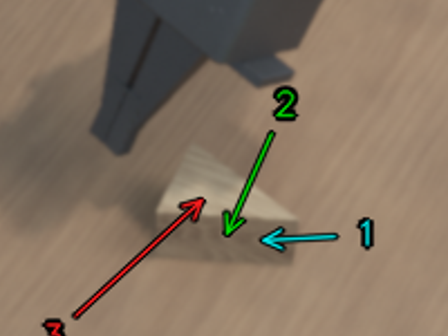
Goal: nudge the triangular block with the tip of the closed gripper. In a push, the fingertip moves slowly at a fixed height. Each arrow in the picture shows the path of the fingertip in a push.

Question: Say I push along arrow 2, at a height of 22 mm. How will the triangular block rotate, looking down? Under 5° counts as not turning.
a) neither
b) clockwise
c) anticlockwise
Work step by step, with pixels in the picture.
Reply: The push goes from (271, 133) to (227, 233).
In the picture, it goes mostly down.
The center of mass is at (214, 214). Projected to the push's height, it's at (214, 209).
The push's line passes right of the center of mass.
Pushing down, right of the center of mass, turns it clockwise.
Answer: b
